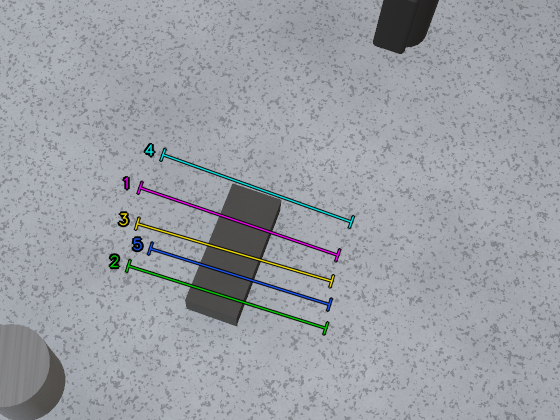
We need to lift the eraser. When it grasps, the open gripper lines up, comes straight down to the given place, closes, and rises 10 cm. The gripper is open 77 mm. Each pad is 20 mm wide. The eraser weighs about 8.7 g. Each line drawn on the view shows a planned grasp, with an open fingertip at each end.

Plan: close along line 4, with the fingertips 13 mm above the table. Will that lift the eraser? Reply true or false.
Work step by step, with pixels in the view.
Open fingertips: [162, 154] and [351, 222]
Way in: clear.
Between the pads: nothing. They close 2 mm short of it.
Answer: false
